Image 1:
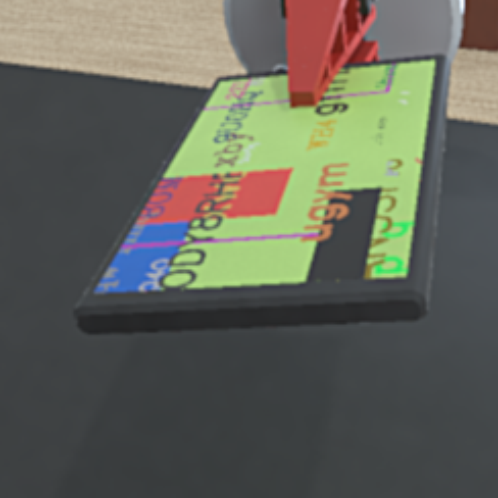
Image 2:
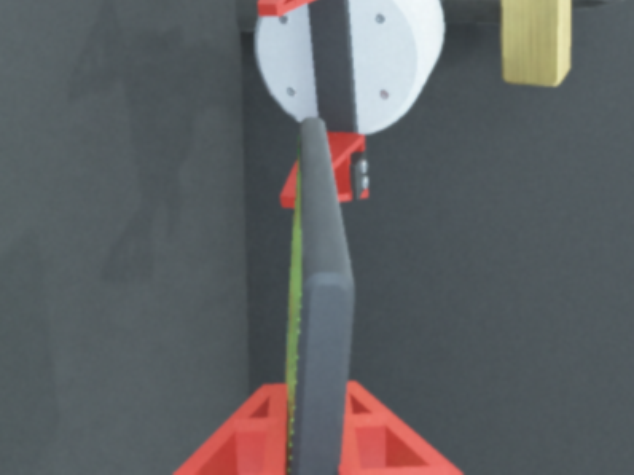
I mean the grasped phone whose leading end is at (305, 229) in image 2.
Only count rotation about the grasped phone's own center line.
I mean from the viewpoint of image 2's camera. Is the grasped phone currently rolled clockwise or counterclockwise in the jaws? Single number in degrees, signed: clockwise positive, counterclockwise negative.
5
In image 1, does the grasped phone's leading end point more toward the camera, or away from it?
Toward
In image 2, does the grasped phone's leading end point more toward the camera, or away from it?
Away
